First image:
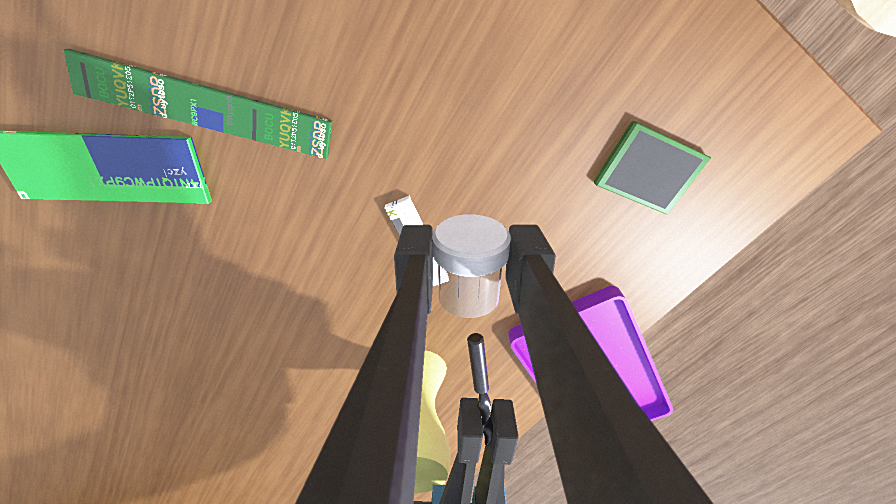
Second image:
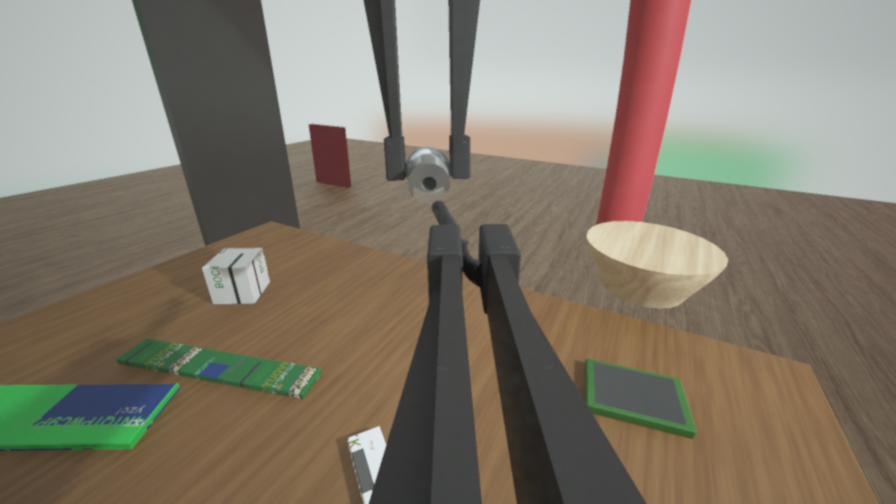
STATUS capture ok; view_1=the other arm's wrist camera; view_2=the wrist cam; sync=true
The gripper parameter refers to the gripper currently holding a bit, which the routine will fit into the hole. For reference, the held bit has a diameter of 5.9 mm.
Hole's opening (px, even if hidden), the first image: (468, 296)
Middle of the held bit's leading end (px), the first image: (475, 337)
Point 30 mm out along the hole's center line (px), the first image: (465, 358)
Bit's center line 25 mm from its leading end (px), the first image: (481, 385)
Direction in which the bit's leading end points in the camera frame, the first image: [-0.13, -0.85, -0.50]
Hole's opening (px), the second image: (429, 184)
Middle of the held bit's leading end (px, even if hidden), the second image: (438, 206)
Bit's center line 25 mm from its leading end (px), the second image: (451, 229)
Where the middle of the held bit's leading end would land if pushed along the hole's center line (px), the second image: (436, 188)
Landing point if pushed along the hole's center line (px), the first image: (478, 292)

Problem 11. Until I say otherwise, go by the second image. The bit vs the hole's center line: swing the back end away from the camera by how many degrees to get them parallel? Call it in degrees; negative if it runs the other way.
+4

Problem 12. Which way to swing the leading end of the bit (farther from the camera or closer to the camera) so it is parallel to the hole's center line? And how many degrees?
4° closer

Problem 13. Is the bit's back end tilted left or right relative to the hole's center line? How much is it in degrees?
8° right

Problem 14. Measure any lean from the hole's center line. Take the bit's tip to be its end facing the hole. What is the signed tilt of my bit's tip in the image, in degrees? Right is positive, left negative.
-8°

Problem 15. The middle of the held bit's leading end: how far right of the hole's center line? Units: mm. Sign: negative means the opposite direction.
+3

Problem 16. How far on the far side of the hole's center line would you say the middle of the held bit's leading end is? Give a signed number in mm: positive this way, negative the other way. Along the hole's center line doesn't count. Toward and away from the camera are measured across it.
+2

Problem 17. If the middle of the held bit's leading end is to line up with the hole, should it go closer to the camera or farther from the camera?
Closer

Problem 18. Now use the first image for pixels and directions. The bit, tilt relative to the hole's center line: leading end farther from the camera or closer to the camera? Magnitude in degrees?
4° farther

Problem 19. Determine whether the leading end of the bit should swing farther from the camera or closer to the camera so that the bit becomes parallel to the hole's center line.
Closer
